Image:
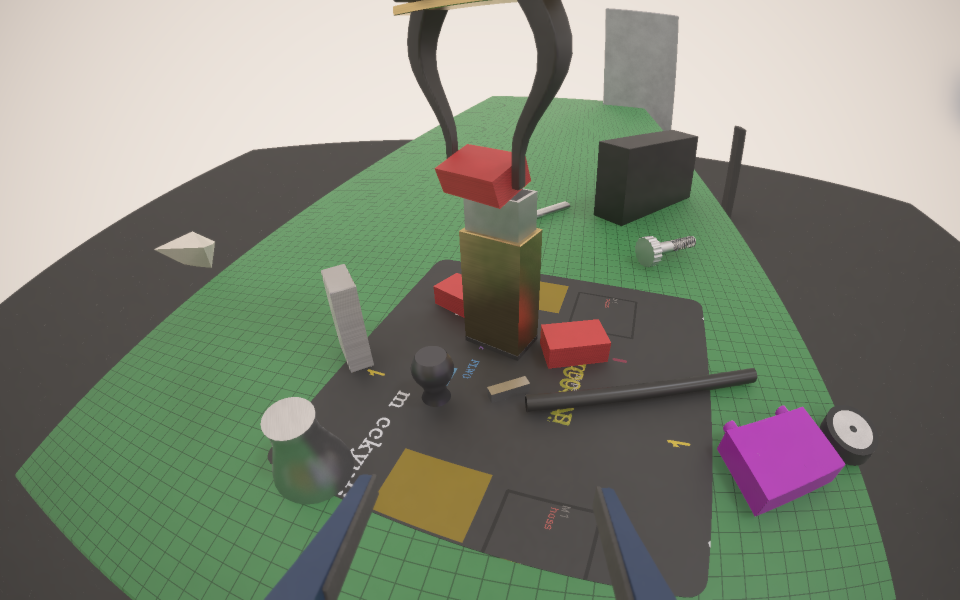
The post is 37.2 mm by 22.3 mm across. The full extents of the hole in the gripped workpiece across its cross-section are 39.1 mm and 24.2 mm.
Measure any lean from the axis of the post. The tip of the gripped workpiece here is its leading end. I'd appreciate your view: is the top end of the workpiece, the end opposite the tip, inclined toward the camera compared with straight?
Yes

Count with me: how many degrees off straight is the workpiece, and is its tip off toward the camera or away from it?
14.0 degrees, away from the camera.

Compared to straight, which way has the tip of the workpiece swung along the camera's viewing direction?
Away from the camera

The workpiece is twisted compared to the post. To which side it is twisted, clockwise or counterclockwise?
Clockwise

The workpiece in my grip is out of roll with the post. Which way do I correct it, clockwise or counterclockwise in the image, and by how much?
Counterclockwise, by 9.5°.

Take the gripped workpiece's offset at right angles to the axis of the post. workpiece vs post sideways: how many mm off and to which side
7.7 mm, left

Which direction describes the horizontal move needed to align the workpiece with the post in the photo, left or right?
Right

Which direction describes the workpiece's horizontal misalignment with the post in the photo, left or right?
Left

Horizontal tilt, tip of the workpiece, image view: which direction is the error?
Right

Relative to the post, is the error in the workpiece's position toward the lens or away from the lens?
Toward the lens

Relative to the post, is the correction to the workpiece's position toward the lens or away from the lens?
Away from the lens
